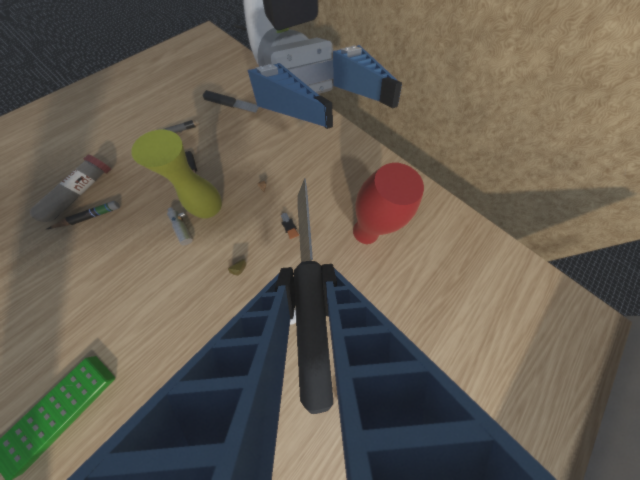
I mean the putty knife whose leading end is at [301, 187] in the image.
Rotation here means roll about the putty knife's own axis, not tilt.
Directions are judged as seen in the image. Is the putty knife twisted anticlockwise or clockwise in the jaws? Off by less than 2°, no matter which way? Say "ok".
clockwise
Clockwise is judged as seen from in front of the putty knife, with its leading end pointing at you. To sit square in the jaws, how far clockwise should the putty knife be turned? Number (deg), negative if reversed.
19
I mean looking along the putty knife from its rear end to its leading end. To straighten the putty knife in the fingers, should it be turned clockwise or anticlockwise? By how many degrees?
19° anticlockwise
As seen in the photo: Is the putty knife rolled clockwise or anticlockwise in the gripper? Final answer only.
clockwise
